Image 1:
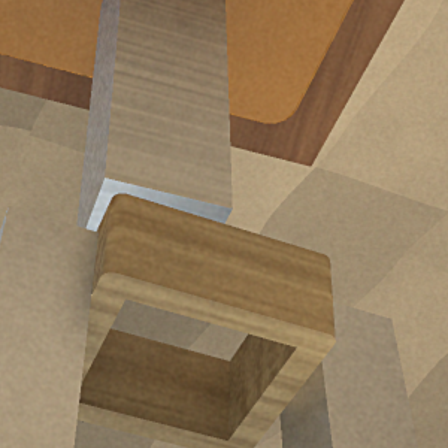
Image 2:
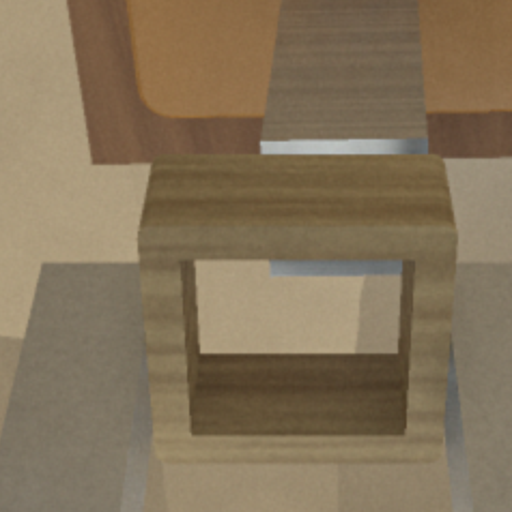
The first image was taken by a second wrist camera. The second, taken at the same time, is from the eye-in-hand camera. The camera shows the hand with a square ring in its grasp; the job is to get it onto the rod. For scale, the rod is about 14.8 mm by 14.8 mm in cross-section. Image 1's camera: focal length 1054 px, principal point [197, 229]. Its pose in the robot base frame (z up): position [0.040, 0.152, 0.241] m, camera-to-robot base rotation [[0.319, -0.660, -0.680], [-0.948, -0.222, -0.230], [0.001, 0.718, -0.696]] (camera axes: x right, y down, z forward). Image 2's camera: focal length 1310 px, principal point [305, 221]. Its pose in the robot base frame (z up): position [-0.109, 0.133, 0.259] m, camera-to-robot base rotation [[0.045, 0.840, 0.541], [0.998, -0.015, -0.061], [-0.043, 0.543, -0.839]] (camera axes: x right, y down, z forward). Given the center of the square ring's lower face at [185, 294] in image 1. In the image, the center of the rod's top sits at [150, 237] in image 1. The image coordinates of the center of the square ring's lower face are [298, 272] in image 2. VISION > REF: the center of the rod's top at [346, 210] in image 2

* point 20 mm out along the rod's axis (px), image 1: [144, 379]
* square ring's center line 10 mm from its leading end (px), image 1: [181, 367]
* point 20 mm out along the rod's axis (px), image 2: [341, 345]
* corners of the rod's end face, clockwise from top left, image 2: [260, 141], [427, 138], [427, 275], [270, 276]
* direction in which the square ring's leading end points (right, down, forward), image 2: [0.00, -0.54, 0.84]
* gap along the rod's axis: 8.4 mm
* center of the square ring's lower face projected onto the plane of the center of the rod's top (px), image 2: [303, 220]
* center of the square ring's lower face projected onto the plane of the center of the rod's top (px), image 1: [186, 239]

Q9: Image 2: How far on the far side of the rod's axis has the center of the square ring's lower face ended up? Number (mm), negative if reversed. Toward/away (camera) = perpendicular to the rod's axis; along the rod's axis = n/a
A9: 1.4

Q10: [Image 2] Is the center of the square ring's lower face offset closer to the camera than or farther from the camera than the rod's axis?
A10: farther

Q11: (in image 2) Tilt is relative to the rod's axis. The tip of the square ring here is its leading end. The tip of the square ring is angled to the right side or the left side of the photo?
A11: It is angled to the left side.

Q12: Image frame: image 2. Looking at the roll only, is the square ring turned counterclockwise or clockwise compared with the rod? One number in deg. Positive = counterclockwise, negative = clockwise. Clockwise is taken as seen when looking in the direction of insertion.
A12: -3

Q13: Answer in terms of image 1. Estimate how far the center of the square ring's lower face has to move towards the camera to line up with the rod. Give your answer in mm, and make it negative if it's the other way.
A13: 0.1

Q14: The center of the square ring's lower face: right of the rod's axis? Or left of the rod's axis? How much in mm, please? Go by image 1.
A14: right, 4.1 mm

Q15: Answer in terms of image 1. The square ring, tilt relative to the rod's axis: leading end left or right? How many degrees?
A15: right, 2°

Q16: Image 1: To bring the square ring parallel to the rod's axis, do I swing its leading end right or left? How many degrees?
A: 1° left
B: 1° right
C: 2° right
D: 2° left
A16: D
